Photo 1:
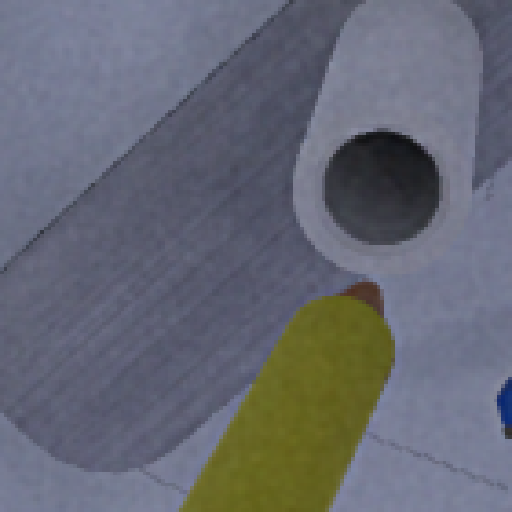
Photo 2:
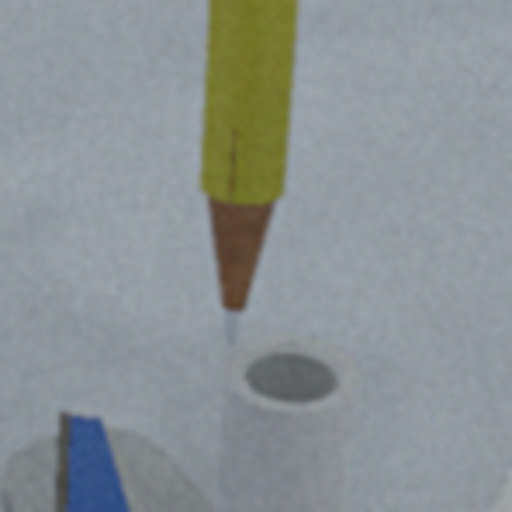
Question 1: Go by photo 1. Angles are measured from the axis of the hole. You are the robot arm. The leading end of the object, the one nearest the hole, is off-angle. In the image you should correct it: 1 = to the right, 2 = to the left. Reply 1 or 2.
2
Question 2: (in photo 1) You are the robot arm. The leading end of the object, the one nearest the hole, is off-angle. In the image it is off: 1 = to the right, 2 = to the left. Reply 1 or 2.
1
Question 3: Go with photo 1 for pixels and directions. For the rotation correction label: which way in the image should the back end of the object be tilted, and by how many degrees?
Right, 6°
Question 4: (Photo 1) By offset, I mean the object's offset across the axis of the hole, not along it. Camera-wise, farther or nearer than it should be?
Farther
